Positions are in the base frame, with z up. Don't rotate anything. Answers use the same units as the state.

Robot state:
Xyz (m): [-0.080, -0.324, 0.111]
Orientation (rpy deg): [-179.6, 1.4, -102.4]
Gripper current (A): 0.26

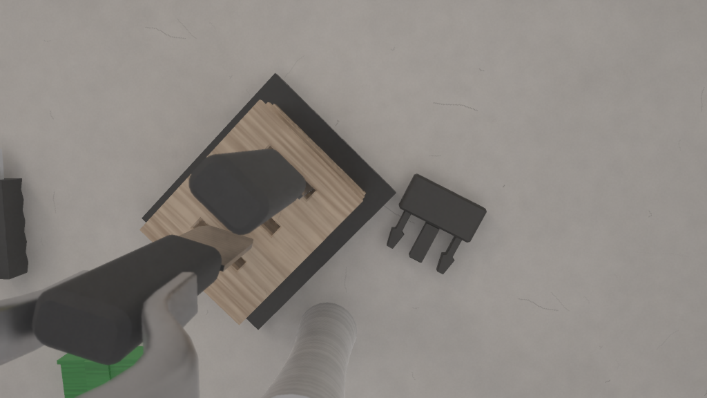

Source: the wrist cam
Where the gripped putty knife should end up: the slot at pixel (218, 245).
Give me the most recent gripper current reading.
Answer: 0.26 A
